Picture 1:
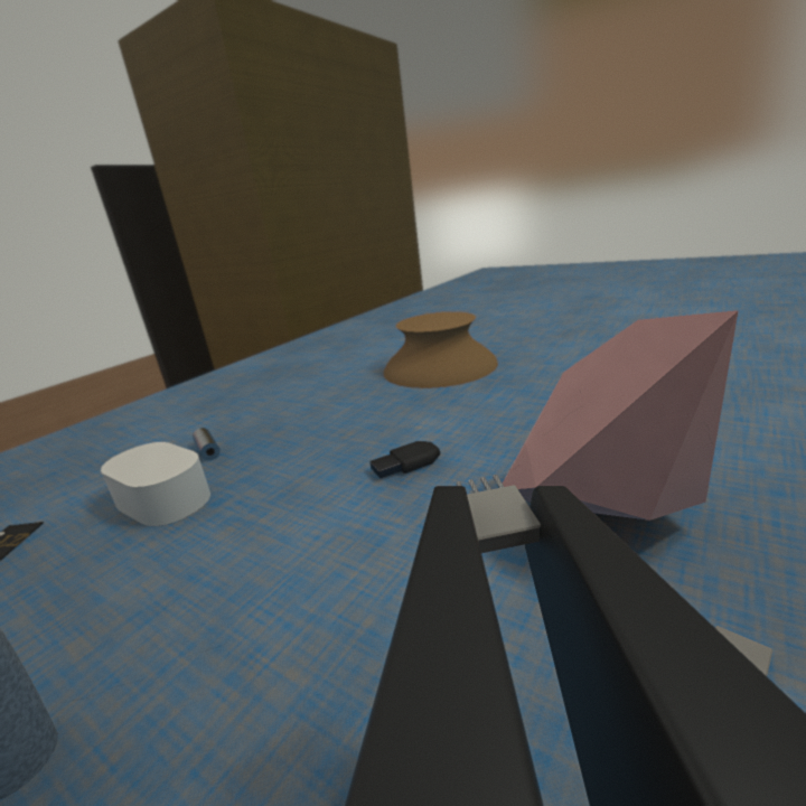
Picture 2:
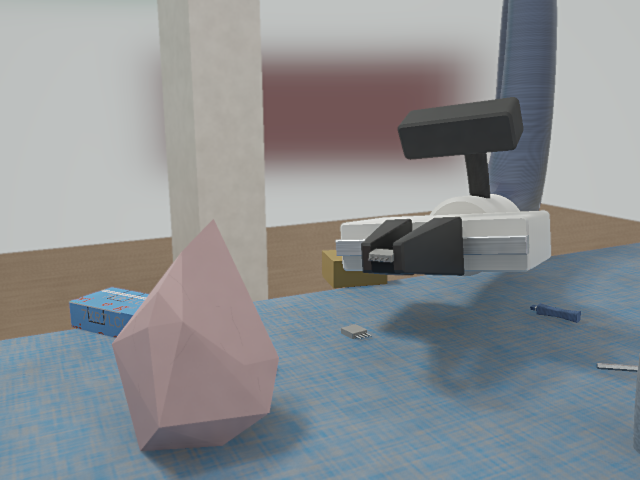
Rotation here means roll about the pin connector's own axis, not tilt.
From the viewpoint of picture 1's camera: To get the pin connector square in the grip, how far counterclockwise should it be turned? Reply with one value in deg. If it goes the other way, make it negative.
-7.2

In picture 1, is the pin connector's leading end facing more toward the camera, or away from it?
Away

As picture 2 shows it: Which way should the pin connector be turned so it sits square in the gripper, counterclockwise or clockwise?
Counterclockwise

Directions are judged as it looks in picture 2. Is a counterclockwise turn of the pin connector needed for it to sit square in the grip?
Yes
